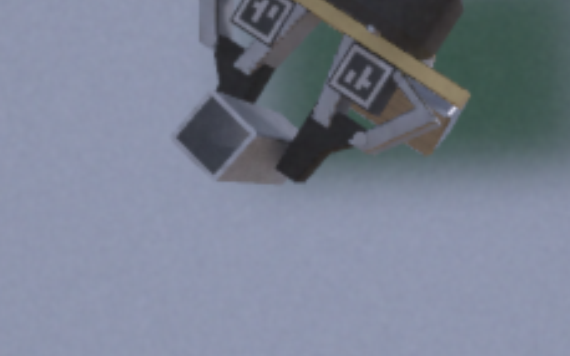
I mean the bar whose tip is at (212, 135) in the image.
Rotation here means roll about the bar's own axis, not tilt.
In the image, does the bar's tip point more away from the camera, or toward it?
Toward
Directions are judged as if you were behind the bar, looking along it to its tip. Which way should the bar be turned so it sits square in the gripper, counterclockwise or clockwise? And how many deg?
10° clockwise
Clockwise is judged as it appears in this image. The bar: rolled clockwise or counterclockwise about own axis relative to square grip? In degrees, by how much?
10° clockwise
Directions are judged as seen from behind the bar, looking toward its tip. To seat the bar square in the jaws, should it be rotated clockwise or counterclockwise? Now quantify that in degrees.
10° clockwise
